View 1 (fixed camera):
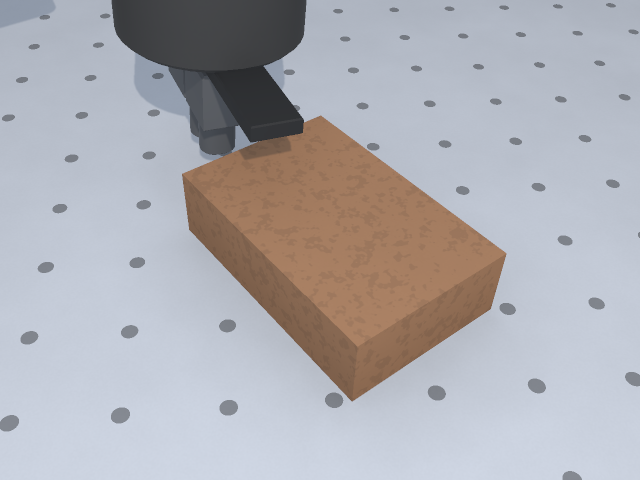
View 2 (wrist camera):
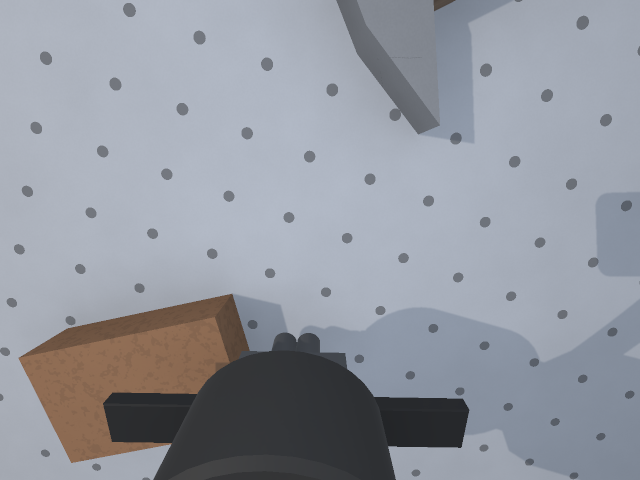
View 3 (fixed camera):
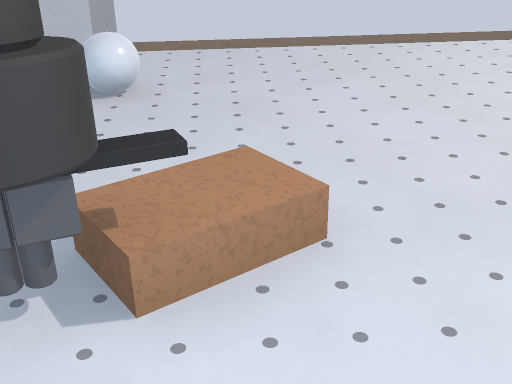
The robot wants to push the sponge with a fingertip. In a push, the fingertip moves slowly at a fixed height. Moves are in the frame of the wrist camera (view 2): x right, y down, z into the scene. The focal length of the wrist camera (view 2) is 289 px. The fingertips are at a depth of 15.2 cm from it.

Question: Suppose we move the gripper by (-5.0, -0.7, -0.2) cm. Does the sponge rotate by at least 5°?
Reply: Yes.

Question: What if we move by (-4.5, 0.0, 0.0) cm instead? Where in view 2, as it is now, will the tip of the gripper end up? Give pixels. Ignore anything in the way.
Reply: (211, 343)
